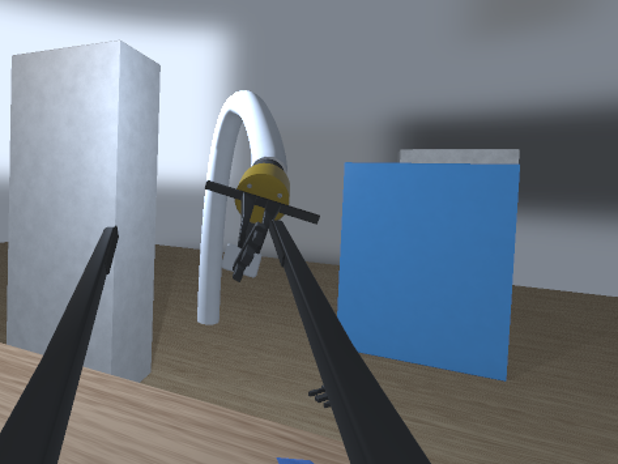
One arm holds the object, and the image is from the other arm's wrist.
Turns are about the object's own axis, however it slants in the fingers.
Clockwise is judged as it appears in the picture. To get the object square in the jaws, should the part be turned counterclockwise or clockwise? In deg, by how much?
Counterclockwise, 11 deg
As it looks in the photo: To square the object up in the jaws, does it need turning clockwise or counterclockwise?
Counterclockwise
